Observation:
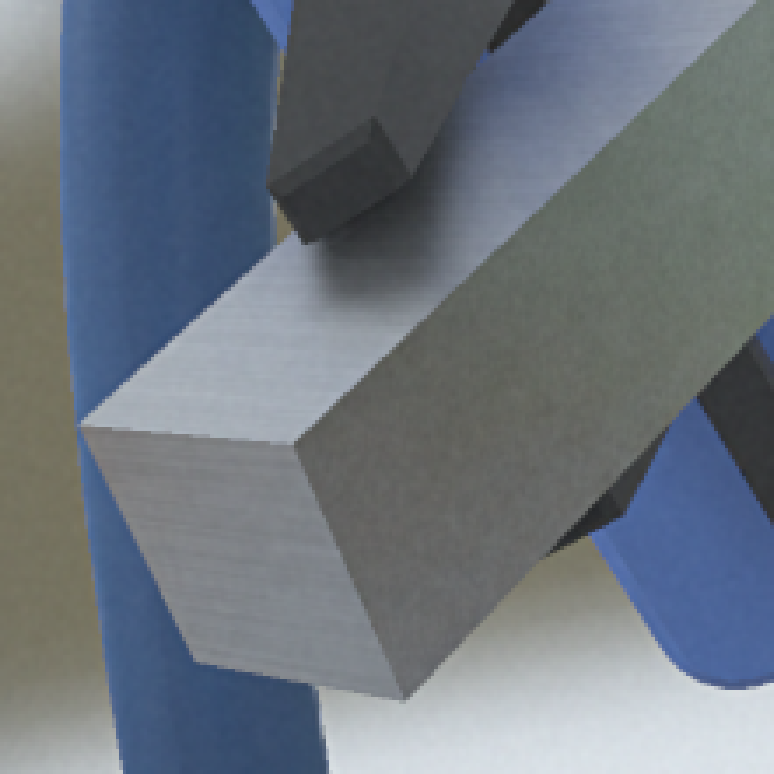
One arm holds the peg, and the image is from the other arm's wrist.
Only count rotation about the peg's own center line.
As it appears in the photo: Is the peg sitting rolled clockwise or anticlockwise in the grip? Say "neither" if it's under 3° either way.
Clockwise

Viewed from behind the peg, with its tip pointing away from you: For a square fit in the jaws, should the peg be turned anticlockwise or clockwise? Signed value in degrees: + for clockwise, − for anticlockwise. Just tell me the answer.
16.4

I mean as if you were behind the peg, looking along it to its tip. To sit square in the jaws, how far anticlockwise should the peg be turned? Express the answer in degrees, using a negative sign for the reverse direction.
-16.4
